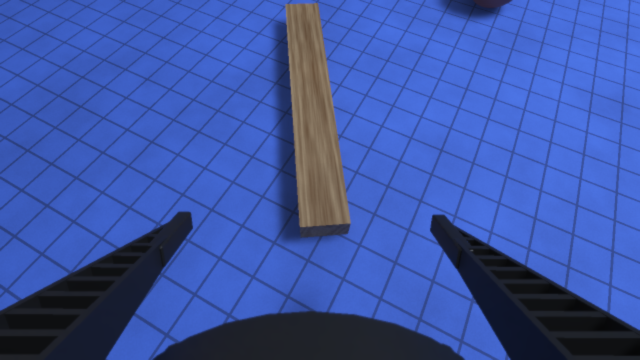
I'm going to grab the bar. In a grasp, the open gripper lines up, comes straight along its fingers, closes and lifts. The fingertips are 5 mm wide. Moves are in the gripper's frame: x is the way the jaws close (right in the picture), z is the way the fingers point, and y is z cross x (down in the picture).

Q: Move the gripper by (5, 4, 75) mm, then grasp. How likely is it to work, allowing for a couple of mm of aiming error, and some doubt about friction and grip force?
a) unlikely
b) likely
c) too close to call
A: c
